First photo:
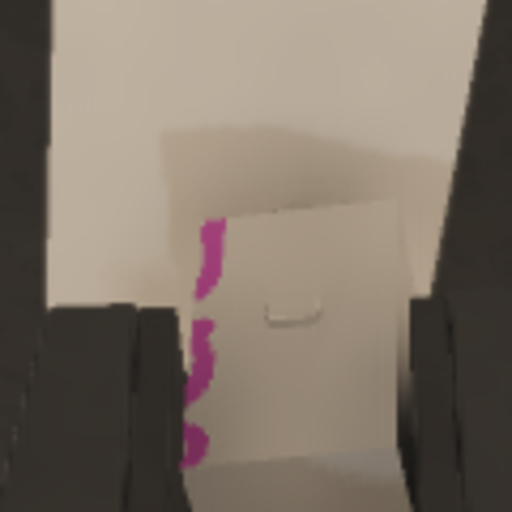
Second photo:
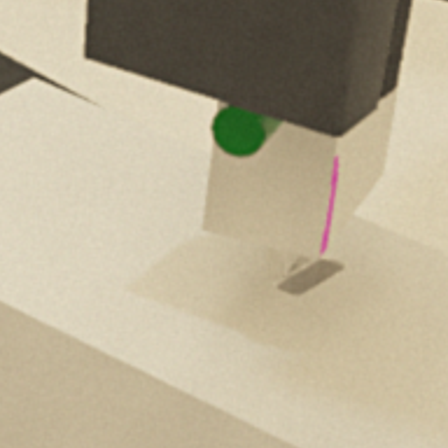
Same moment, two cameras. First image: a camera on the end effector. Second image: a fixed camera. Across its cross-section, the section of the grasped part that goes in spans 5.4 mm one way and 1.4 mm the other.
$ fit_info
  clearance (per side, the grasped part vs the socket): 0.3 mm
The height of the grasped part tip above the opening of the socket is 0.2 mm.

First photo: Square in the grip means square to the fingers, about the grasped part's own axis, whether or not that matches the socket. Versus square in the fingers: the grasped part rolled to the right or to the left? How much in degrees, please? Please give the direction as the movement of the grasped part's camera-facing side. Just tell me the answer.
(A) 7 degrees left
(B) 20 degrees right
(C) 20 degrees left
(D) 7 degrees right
A
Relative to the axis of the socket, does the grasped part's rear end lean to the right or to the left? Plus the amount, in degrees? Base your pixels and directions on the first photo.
left, 1 degree
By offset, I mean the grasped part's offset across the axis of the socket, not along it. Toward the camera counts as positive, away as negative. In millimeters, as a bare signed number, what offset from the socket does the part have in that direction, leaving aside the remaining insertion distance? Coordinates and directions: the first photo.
2.2
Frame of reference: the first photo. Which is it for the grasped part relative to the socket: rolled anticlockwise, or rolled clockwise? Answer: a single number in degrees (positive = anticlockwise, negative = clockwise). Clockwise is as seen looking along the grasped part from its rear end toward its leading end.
16
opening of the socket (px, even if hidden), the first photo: (308, 228)
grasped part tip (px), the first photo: (311, 207)
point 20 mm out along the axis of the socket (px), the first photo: (306, 433)
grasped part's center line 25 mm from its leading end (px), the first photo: (301, 469)
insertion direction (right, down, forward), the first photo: [-0.03, -0.72, 0.69]
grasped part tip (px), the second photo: (285, 261)
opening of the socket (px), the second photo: (309, 275)
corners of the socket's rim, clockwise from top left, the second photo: (272, 285), (322, 255), (346, 265), (296, 295)
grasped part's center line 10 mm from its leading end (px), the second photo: (303, 138)
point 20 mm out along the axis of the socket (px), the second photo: (353, 17)
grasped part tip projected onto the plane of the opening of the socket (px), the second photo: (284, 264)
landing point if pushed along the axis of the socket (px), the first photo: (311, 206)
